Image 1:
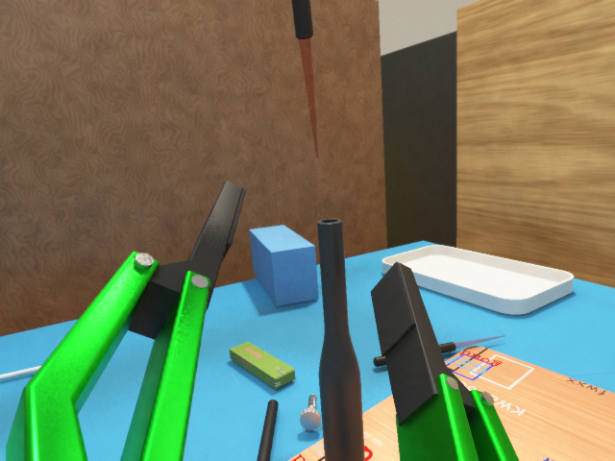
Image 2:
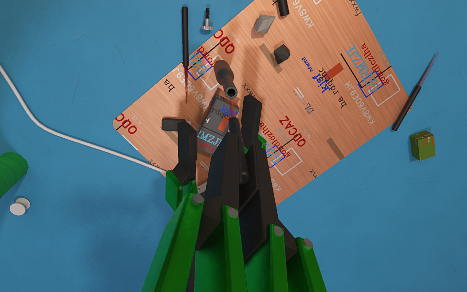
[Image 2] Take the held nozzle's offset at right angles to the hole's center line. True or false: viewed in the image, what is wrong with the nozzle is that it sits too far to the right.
False

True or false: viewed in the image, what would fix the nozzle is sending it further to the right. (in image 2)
True

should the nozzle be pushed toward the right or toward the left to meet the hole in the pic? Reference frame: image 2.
toward the right

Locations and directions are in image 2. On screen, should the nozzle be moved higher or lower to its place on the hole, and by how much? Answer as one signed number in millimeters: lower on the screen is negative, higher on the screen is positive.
-2.4 mm

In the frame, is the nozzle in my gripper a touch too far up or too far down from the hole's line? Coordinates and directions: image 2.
up

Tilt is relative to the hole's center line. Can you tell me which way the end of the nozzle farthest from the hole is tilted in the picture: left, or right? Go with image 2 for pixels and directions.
Left

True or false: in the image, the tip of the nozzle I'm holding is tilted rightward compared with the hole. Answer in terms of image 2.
True

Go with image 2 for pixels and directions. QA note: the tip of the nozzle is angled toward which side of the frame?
Right

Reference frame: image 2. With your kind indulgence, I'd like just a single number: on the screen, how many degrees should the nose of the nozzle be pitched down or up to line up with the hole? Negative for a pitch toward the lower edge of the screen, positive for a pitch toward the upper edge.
-5°

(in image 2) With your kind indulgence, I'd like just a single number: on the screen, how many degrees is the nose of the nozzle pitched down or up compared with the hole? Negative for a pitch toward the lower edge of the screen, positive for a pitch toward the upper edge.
+5°

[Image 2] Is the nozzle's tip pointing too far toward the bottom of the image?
No
